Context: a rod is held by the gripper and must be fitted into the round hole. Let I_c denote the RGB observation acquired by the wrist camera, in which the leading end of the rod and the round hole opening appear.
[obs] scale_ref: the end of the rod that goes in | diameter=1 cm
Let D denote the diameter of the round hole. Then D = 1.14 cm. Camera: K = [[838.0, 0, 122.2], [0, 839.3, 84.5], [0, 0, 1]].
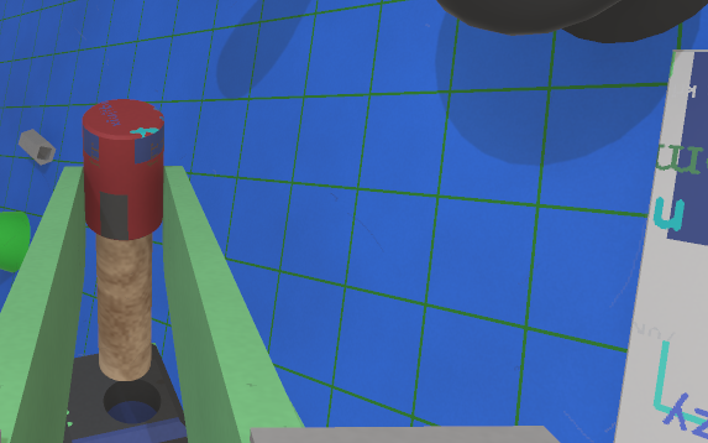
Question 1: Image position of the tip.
(124, 361)

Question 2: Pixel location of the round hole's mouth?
(132, 400)

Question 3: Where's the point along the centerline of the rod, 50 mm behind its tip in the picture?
(123, 134)

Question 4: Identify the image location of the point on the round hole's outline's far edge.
(131, 378)

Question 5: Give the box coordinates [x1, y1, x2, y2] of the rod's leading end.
[99, 343, 150, 381]

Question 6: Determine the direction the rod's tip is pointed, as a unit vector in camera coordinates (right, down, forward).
[0.01, 0.90, 0.44]

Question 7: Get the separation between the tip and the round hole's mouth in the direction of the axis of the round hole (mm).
9.6 mm

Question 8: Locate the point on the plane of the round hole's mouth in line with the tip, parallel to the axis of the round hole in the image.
(125, 398)

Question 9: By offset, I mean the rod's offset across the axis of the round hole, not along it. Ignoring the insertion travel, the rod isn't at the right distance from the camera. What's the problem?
It's too far from the camera.

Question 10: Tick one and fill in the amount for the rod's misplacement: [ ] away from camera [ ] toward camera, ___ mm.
Away from camera, 0.6 mm
